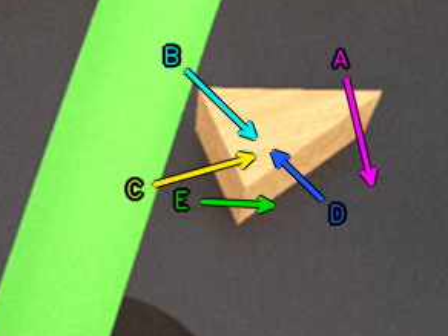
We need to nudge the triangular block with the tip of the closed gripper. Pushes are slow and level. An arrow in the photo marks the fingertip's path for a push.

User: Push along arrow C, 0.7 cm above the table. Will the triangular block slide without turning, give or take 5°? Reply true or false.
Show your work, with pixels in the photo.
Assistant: The push goes from (155, 184) to (252, 157).
In the photo, it goes mostly right.
The center of mass is at (271, 140). Projected to the push's height, it's at (268, 152).
The push's line passes through the center of mass.
Pushing right, through the center of mass, slides it with almost no turn.
Answer: true
